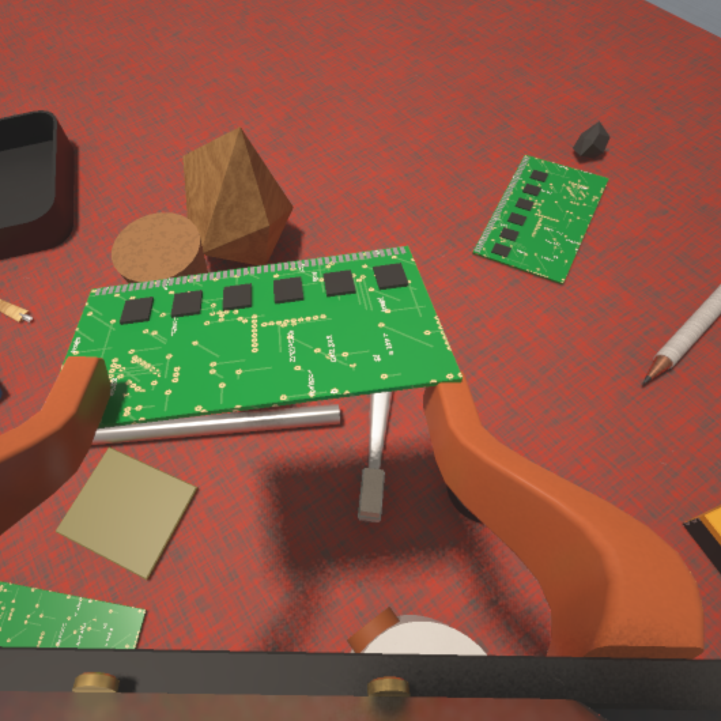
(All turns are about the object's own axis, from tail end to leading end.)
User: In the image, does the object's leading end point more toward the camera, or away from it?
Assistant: away
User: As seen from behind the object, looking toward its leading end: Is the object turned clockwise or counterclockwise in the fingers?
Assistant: counterclockwise
